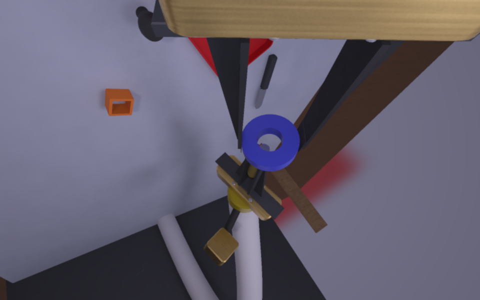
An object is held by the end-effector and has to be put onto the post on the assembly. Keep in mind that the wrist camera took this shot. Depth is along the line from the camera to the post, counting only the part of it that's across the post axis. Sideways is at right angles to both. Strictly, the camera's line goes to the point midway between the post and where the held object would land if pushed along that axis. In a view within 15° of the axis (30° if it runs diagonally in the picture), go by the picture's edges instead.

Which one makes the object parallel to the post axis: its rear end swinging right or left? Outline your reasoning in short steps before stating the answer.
Leading end at (269, 145)
10 mm back along its center line: (269, 140)
If it were straight, that would be at (271, 140)
The difference has a component of 1.9 px left
At about 1.19 px/mm, that's 1.9 / 1.19 = 1.6 mm
Its rear end leans asin(1.6 / 10) = 9° that way, so its leading end points right
Answer: right
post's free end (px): (264, 149)
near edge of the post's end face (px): (262, 153)
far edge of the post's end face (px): (266, 144)
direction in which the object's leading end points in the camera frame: [0.09, 0.39, 0.92]
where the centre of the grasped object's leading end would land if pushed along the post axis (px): (267, 149)
